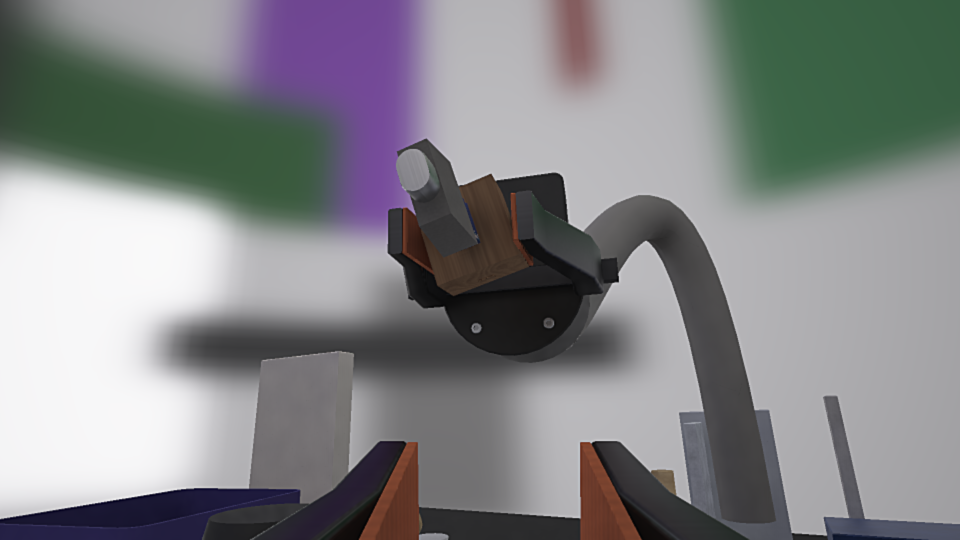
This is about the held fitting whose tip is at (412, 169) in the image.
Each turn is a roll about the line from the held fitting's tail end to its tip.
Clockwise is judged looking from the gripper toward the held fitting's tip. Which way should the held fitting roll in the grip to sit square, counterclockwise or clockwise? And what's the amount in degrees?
16 deg counterclockwise
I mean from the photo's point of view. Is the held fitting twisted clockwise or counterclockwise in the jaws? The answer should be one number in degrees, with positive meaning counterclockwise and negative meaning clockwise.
16
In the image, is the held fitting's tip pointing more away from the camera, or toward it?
Toward
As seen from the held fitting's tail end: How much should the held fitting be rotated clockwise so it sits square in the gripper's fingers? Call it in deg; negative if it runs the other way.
-16
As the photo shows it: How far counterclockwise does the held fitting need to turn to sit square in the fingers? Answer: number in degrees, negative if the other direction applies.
-16
